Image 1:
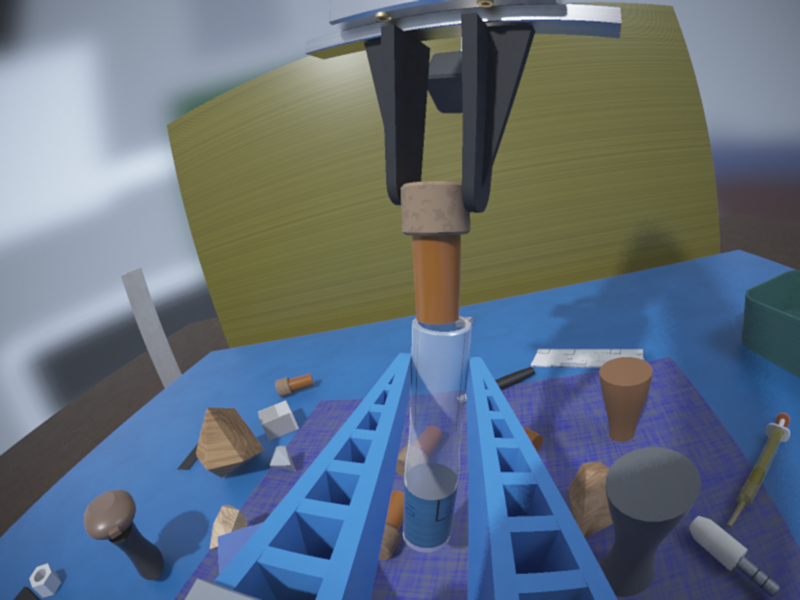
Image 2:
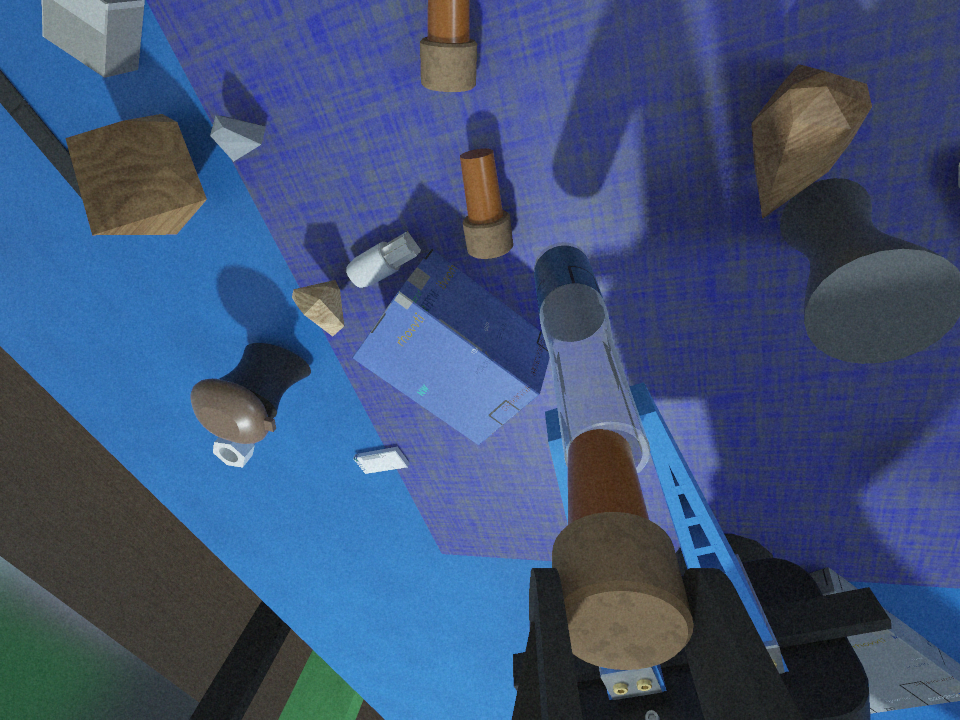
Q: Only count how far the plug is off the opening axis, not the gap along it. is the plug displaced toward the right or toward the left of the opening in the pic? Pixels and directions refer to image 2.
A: toward the left

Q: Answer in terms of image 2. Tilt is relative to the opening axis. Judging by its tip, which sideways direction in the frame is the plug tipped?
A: Right

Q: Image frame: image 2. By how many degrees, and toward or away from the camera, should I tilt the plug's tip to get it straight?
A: 4 degrees, toward the camera.

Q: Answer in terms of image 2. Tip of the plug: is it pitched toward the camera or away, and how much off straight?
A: Away, 4°

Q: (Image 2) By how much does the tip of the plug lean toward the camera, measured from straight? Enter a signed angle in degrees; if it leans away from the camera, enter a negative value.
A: -4°

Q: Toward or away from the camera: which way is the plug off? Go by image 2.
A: Toward the camera
